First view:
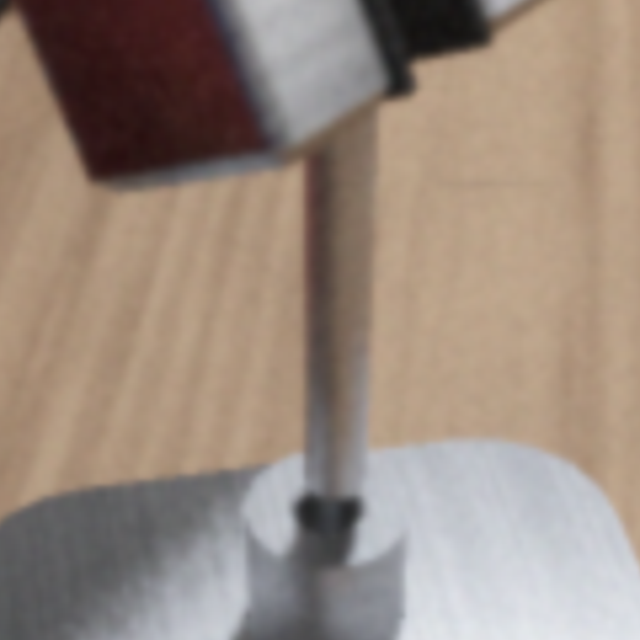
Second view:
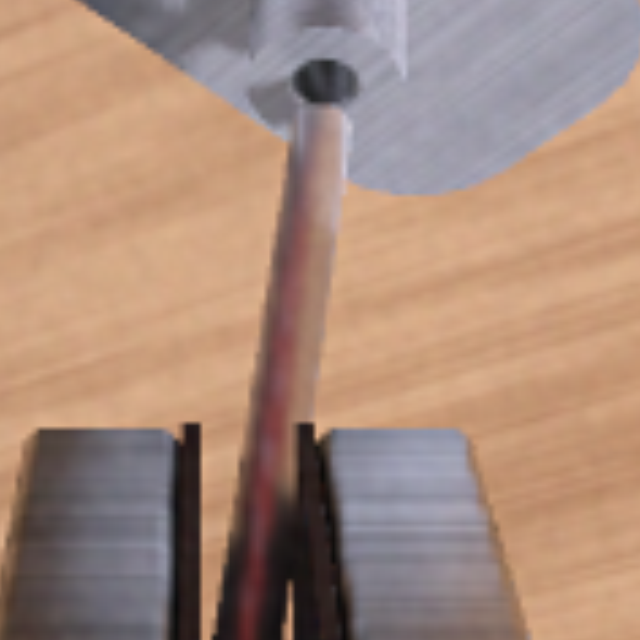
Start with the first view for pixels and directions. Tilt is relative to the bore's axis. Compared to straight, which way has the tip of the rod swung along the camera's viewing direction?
Away from the camera
